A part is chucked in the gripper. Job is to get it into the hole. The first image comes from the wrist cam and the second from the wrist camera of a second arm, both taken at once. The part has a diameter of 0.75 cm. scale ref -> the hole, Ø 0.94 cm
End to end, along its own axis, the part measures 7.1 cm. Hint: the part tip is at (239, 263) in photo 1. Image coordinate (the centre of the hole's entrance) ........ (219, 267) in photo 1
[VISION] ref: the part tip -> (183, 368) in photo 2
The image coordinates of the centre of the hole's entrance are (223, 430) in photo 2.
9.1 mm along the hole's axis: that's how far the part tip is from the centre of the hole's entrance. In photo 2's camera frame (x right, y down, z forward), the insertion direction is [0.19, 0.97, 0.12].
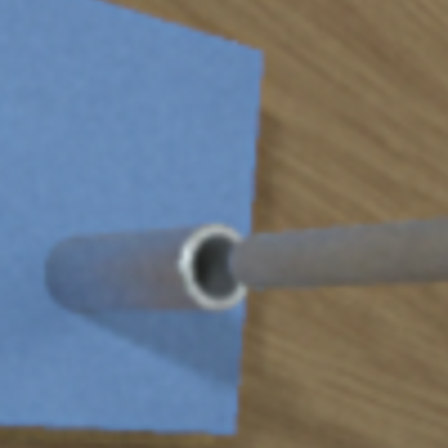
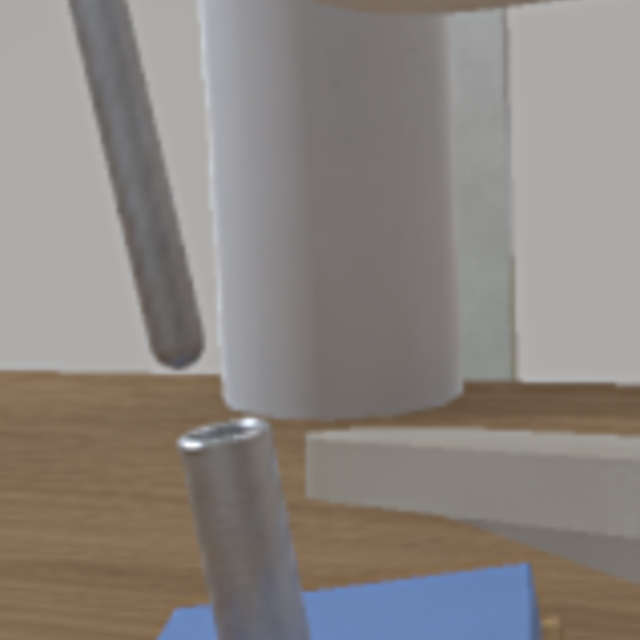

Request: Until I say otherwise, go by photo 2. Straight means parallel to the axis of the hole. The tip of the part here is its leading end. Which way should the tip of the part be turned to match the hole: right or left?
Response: Left
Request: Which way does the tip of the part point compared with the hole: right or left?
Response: Right
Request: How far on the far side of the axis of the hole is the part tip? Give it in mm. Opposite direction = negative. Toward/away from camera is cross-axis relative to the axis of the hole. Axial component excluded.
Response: 0.6
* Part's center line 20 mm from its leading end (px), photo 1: (336, 257)
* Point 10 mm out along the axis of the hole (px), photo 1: (264, 264)
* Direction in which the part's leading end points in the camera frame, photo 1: [-0.71, 0.00, 0.71]
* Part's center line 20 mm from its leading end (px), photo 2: (149, 220)
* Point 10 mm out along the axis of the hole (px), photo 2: (208, 357)
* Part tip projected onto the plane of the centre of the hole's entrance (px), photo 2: (196, 435)
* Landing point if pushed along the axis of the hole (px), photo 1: (198, 265)
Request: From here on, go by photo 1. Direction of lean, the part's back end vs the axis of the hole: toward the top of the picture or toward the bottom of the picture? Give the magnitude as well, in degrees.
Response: 0 deg
